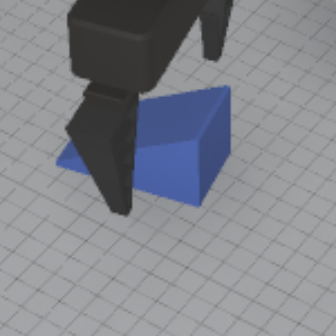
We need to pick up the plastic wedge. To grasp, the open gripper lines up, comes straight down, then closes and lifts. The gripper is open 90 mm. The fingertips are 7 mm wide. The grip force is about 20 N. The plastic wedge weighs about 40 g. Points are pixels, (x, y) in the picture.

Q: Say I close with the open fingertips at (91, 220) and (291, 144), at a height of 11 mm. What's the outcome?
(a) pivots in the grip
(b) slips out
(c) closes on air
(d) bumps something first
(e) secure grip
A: b
